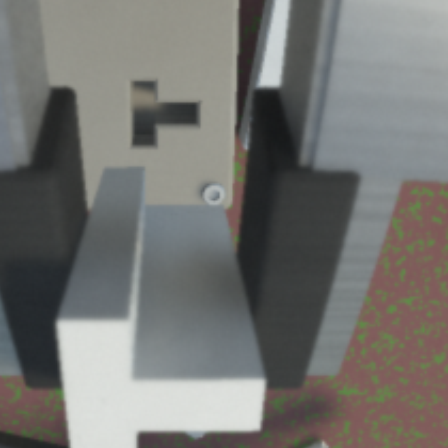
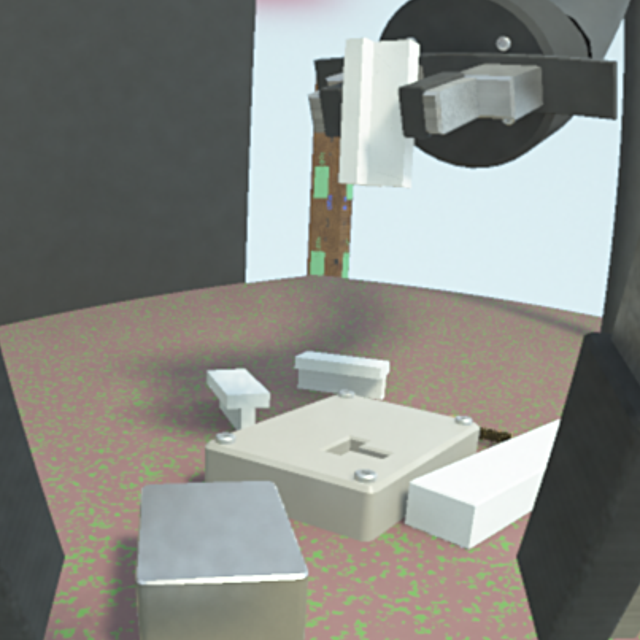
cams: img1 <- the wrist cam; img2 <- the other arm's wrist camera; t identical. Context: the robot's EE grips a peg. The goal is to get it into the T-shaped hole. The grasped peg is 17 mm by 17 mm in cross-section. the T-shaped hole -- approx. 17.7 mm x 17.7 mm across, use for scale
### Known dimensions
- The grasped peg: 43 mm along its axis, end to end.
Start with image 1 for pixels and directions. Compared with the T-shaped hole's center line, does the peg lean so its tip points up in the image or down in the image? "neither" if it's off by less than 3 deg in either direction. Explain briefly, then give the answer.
Tip at [164, 222]
30 mm back along its center line: [164, 328]
If it were straight, that would be at [164, 327]
The difference has a component of 1.2 px down in the image
At about 8.36 px/mm, that's 1.2 / 8.36 = 0.1 mm
Its tail end leans asin(0.1 / 30) = 0° that way
Answer: neither

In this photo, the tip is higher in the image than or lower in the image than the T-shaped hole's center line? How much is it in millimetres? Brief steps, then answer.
Tip at [164, 222], T-shaped hole at [164, 114]
Gap along the axis ≈ 80.6 mm
Pushed straight in, it lands at [164, 114]
Its miss has a component of 0.0 px down in the image
Scale that way ≈ 3.67 px/mm
Offset = 0.0 / 3.67 = 0.0 mm
Answer: 0.0 mm
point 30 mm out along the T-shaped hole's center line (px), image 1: [163, 140]
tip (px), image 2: [379, 185]
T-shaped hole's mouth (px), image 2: [361, 448]
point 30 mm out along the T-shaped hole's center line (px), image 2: [368, 354]
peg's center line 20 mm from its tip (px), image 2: [383, 118]
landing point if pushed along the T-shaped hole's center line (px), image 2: [361, 449]

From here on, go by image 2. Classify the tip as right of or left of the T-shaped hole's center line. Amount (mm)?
right, 0.1 mm
